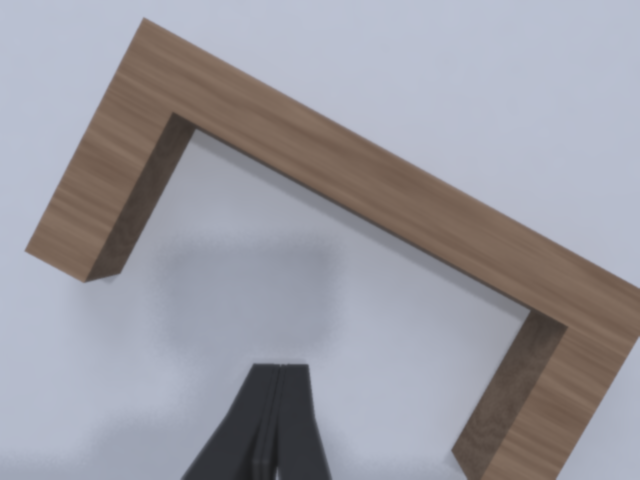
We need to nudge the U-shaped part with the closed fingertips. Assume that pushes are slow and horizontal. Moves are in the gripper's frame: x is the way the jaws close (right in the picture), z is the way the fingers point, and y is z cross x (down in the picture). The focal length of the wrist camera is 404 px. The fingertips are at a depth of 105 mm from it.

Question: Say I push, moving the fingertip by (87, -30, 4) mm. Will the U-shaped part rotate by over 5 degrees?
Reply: Yes

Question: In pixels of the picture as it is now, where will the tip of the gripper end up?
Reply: (621, 274)
